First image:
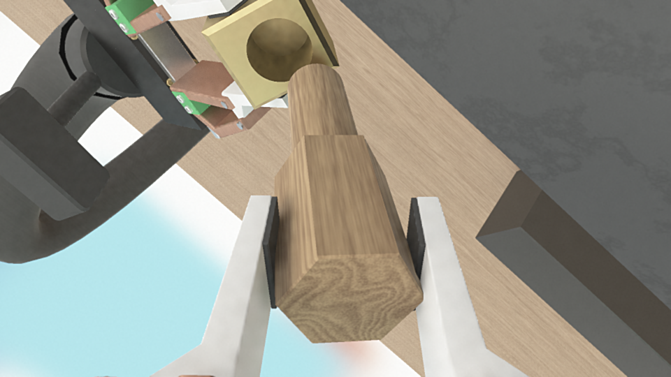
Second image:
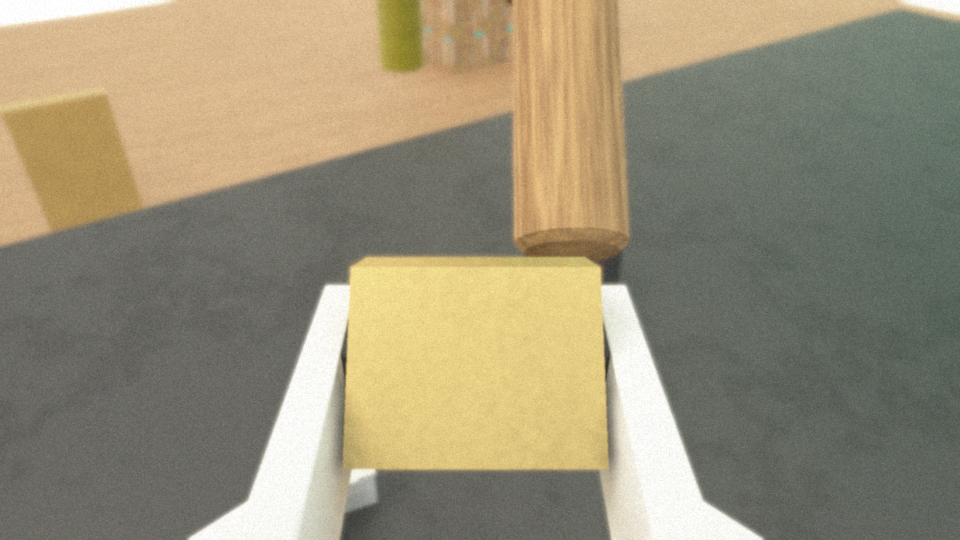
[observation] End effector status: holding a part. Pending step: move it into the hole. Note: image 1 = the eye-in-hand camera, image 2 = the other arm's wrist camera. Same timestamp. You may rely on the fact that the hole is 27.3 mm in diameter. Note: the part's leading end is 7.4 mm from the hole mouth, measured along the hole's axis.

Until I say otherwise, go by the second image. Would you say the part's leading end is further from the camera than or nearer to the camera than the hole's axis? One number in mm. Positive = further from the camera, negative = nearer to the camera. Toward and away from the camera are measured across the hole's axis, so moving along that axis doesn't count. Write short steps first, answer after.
The second image: leading end at [571, 252], hole at [481, 281]
The first image: leading end at [315, 88], hole at [279, 51]
Let g be the gap along the axis, d the offset away from the second image's camera, and s the offset to the right in the second image
s ≈ 18.0 mm
In the second image it looks 6.0 mm out along the axis: 0.98 g - 0.18 d + 0.01 s = 6.0
In the first image it looks 14.9 mm across the axis (right is positive): 0.9 d + 0.43 s = 14.9
Solving: g = 7.4 mm, d = 8.0 mm
Answer: 8.0
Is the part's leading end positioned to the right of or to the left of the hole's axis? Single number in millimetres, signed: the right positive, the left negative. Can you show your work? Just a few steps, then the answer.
Leading end at [571, 252], hole at [481, 281]
Gap along the axis ≈ 7.4 mm
Pushed straight in, it lands at [572, 287]
Its miss has a component of 90.5 px to the right
Scale that way ≈ 5.02 px/mm
Offset = 90.5 / 5.02 = 18.0 mm
Answer: 18.0
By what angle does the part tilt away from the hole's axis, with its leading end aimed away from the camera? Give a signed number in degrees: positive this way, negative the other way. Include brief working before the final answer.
Leading end at [571, 252]
50 mm back along its center line: [565, 34]
If it were straight, that would be at [564, 33]
The difference has a component of 1.2 px further from the camera
At about 2.45 px/mm, that's 1.2 / 2.45 = 0.5 mm
Its back end leans asin(0.5 / 50) = 1° that way, so its leading end points nearer to the camera
Answer: -1
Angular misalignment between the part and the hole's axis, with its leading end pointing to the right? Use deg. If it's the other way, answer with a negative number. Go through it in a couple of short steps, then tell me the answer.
Leading end at [571, 252]
50 mm back along its center line: [565, 34]
If it were straight, that would be at [564, 33]
The difference has a component of 1.1 px to the right
At about 4.52 px/mm, that's 1.1 / 4.52 = 0.2 mm
Its back end leans asin(0.2 / 50) = 0° that way
Answer: 0
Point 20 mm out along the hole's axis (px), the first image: [279, 70]
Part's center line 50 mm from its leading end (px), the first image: [326, 153]
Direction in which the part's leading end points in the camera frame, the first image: [-0.10, -0.60, 0.80]
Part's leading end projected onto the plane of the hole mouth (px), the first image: [314, 81]
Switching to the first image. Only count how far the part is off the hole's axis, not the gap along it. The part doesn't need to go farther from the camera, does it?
No, it doesn't.
